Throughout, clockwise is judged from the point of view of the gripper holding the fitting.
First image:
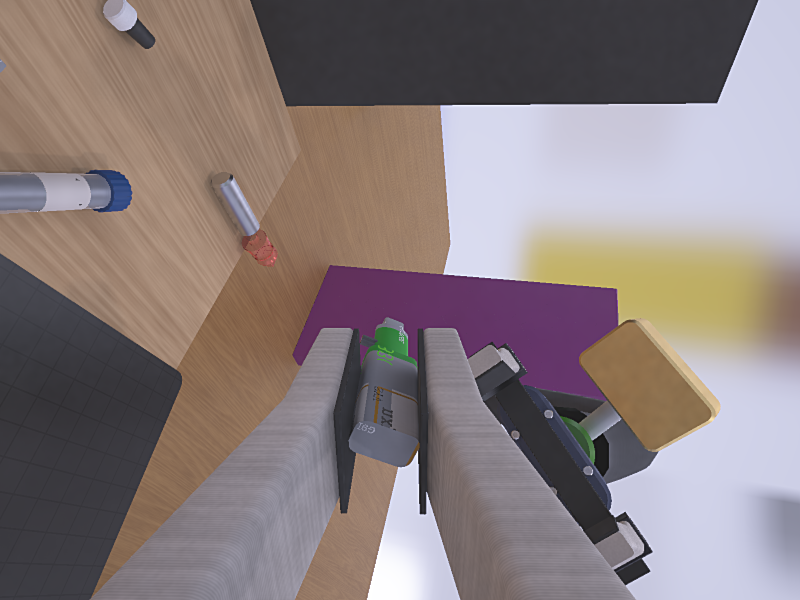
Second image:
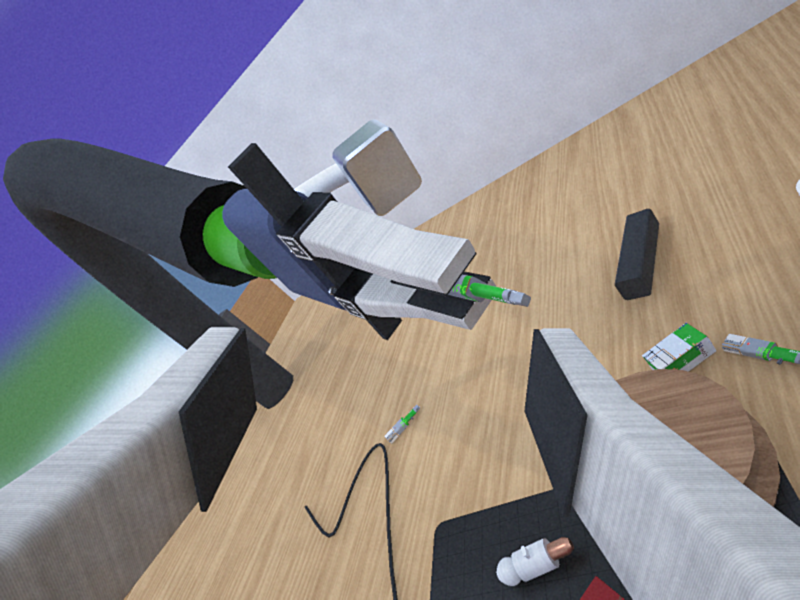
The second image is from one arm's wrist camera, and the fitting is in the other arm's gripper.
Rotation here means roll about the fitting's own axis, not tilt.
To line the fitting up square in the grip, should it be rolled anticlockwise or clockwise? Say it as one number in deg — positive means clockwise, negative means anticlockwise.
-23
